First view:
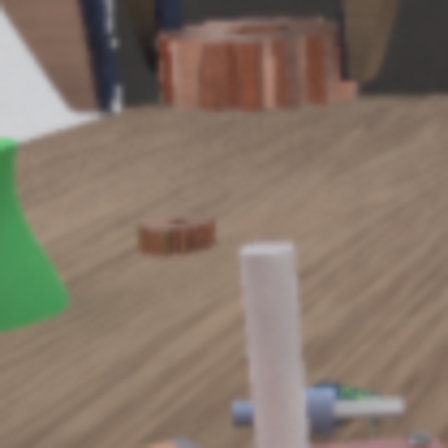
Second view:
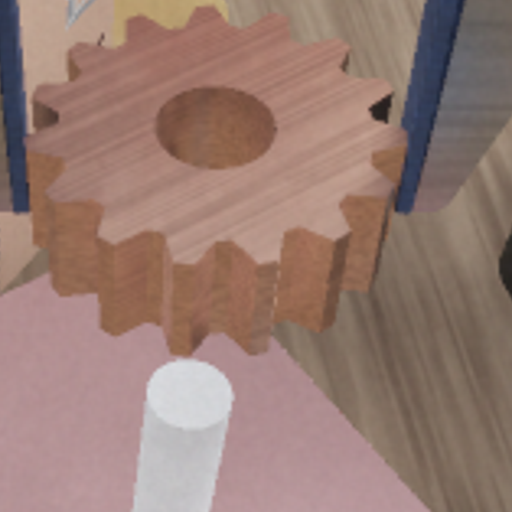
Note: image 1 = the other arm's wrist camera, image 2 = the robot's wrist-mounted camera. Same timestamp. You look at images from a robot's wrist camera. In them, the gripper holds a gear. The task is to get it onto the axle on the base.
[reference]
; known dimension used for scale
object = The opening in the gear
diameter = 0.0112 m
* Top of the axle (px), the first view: [266, 248]
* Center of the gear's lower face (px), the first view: [260, 94]
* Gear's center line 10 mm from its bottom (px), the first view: [257, 39]
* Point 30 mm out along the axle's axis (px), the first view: [253, 85]
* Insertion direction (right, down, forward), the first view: [0.07, 0.93, 0.37]
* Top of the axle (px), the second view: [190, 394]
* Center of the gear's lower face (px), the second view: [209, 222]
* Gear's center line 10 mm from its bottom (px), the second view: [214, 142]
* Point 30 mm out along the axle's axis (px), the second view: [220, 207]
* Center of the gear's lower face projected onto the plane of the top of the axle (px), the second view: [182, 396]
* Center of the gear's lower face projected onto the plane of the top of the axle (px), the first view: [272, 248]

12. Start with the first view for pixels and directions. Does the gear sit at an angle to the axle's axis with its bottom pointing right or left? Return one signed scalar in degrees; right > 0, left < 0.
-2

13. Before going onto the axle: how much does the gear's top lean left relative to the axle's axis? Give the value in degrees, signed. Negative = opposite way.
-2

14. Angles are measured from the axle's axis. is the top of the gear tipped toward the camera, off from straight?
yes

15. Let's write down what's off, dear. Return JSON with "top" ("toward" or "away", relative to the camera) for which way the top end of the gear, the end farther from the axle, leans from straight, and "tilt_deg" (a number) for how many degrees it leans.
{"top": "toward", "tilt_deg": 4}

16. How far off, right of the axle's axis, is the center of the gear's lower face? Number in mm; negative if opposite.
1.0

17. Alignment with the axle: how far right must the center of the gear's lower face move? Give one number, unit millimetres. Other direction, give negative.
-1.0
